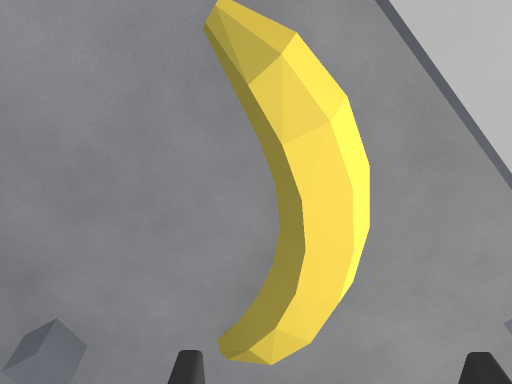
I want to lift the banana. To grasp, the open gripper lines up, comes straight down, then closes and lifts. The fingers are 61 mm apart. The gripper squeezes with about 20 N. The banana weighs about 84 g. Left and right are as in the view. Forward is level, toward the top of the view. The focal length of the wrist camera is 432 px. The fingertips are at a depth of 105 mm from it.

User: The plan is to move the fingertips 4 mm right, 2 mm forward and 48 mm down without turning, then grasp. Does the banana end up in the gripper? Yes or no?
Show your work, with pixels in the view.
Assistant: Open fingertips: (232, 256) and (413, 257)
Their height above the table: 31 mm
Way in: clear.
Between the pads: nothing. They close 3 mm short of it.
Answer: No
